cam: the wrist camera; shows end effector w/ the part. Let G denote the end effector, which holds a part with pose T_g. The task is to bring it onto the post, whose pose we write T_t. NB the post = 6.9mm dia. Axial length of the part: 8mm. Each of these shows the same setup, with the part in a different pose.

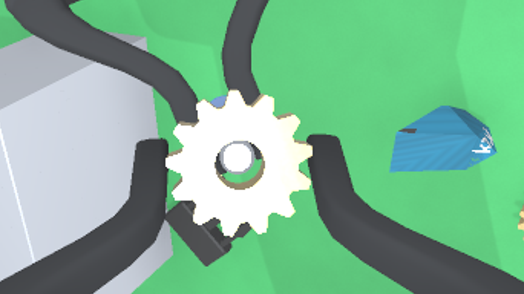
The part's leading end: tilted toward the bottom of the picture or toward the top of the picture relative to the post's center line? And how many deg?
0.0°
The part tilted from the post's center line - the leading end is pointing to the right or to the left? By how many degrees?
0.0°
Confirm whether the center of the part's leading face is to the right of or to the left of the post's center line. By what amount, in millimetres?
0.0 mm
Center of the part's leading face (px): [238, 159]
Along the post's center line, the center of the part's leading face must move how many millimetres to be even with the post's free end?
Unclear from nearly end-on: roughly 0 to 15 mm. A side view would help.

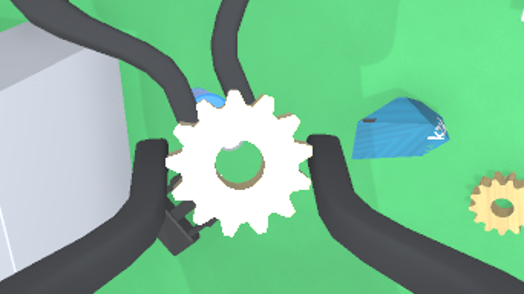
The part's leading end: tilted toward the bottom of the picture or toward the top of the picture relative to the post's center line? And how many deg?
Up, 0.2°
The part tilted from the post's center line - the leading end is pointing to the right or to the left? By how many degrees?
Right, 4.2°
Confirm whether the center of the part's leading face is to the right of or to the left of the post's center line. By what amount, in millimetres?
Left, 0.1 mm
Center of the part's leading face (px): [238, 159]
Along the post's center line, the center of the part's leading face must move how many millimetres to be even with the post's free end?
Unclear from nearly end-on: roughly 15 to 31 mm. A side view would help.
